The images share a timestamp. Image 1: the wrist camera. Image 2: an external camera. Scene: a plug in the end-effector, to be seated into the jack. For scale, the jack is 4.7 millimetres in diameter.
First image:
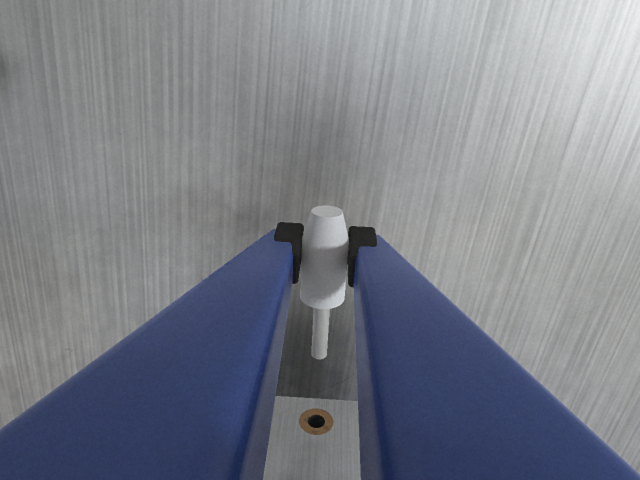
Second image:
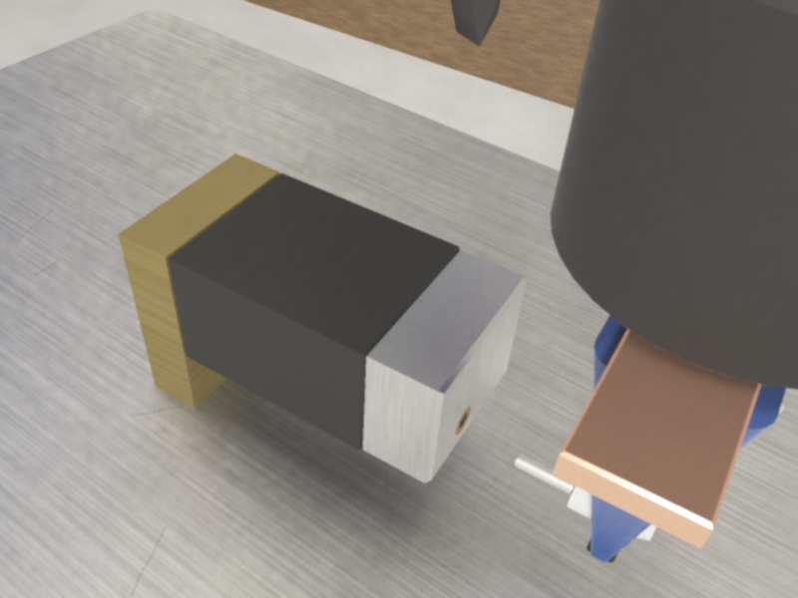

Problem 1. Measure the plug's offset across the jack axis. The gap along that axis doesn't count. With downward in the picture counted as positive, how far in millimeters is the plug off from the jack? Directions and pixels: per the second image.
+2.9 mm
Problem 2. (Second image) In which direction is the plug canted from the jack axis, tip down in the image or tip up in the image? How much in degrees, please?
0°
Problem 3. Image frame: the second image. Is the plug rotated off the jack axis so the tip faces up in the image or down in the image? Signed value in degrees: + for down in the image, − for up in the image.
0
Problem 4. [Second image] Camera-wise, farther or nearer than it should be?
Farther
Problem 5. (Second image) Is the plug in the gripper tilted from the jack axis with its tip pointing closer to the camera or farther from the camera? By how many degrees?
0°
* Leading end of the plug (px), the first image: [319, 356]
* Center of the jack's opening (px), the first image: [316, 421]
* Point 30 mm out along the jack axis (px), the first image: [322, 327]
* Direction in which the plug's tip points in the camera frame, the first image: [-0.05, 0.90, 0.42]
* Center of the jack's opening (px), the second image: [463, 420]
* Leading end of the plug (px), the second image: [515, 458]
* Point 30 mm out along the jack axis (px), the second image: [561, 469]
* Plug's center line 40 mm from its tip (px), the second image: [653, 527]
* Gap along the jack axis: 17.2 mm
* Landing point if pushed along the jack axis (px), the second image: [461, 431]
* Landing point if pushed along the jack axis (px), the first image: [315, 406]
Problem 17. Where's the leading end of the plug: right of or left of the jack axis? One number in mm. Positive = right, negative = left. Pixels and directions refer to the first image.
-0.4
